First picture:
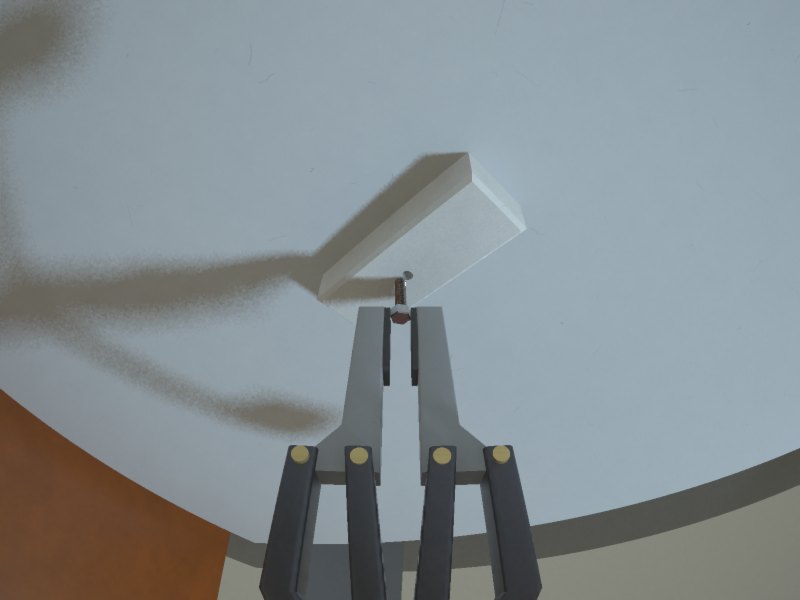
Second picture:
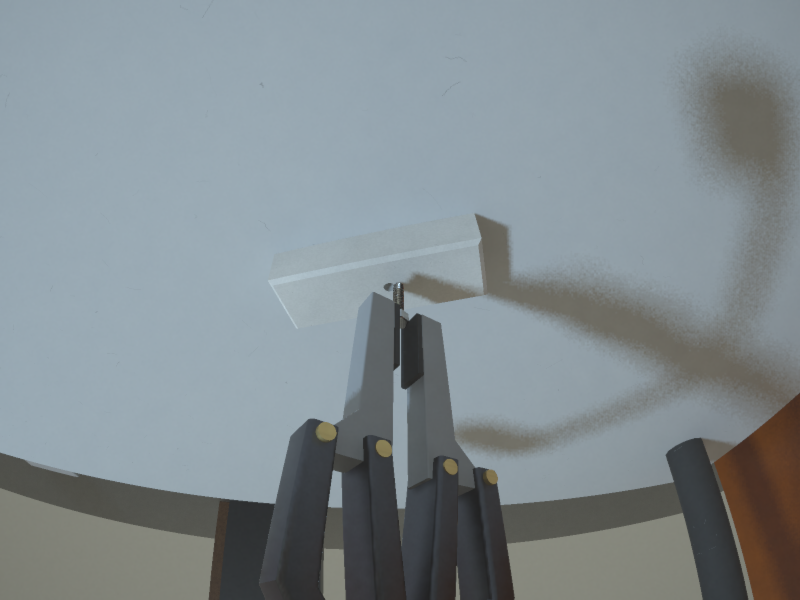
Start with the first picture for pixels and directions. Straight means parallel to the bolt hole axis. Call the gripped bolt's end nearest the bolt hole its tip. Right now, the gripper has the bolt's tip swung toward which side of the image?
Left

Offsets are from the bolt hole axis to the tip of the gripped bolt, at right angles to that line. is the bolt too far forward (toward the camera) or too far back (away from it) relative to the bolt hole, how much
too far back, 2.6 mm

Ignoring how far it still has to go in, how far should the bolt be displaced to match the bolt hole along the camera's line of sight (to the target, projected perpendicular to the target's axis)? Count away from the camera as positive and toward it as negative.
-2.6 mm

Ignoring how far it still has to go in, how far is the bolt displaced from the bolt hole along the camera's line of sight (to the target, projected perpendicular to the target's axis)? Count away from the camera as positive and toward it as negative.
+2.6 mm

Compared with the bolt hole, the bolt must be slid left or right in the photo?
Right

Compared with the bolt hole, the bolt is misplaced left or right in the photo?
Left

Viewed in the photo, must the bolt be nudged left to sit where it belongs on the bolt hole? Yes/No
No
